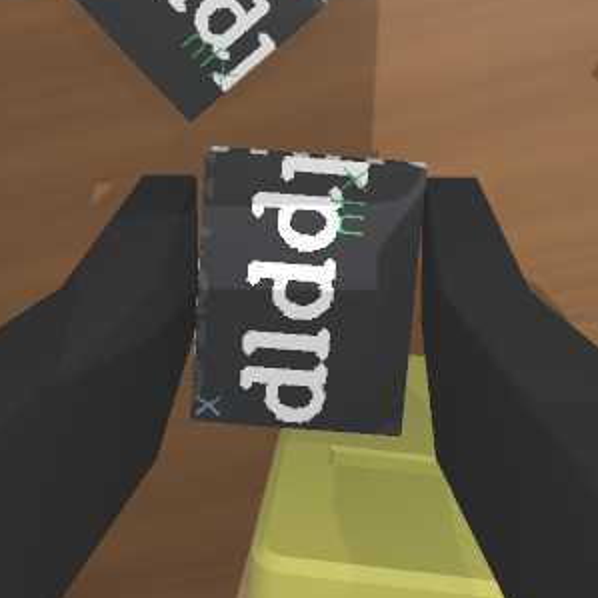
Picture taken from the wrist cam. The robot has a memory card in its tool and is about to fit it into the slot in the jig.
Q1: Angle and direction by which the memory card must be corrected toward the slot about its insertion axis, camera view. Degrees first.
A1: 4° clockwise

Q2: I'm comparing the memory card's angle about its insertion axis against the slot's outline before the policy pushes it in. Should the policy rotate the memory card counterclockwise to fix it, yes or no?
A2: No.

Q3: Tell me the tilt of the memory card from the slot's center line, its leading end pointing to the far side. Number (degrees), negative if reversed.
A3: -2

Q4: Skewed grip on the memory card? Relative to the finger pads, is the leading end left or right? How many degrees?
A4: 4° left

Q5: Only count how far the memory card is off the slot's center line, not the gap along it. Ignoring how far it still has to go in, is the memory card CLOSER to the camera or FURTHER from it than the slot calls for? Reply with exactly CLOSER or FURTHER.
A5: FURTHER

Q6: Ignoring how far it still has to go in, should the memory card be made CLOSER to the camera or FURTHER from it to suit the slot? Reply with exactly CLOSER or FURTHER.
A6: CLOSER

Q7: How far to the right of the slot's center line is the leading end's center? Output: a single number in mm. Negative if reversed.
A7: -17

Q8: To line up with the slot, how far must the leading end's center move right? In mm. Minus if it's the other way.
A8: 17
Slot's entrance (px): (442, 466)
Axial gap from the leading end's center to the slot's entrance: 2 mm
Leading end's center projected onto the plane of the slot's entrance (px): (294, 441)
